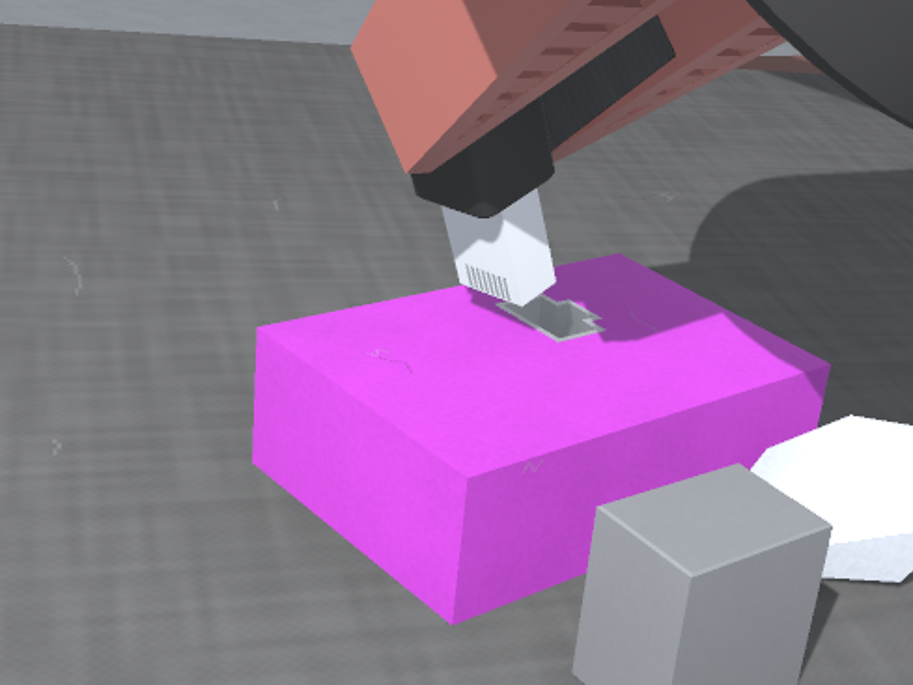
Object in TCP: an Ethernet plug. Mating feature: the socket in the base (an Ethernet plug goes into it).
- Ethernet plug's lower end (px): (508, 284)
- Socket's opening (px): (550, 317)
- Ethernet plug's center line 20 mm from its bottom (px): (478, 151)
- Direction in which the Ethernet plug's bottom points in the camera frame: [0.12, 0.80, 0.60]
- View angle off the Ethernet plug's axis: 59 degrees
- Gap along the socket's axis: 6.1 mm
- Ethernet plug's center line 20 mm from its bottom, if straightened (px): (524, 140)
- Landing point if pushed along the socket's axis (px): (503, 325)
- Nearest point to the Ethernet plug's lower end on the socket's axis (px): (555, 276)
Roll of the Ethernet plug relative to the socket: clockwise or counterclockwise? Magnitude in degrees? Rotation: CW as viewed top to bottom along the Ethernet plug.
Counterclockwise, 7 degrees
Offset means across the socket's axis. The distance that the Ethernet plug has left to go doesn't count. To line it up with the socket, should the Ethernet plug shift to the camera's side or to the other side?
the other side
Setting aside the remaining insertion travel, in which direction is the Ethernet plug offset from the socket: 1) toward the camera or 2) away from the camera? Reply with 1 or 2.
1
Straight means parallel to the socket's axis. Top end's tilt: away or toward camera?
toward
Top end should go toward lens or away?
away
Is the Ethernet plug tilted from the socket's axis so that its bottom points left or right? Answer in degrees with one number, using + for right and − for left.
16
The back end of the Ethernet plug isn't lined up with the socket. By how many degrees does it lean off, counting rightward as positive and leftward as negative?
-16°
